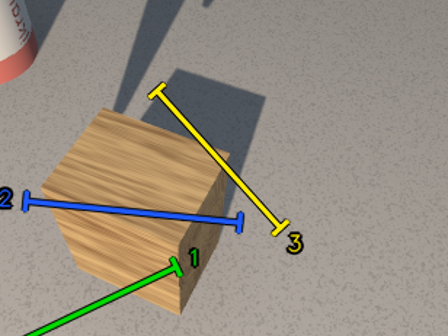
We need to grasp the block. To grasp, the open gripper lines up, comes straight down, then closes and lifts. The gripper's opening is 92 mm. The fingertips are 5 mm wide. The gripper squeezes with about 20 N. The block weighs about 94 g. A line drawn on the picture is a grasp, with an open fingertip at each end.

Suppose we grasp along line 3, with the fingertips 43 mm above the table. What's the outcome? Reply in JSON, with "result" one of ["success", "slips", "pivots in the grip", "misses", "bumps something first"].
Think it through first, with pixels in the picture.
Open fingertips: [156, 90] and [280, 227]
Way in: clear.
Between the pads: nothing. They close 5 mm to the side of it.
Answer: {"result": "misses"}
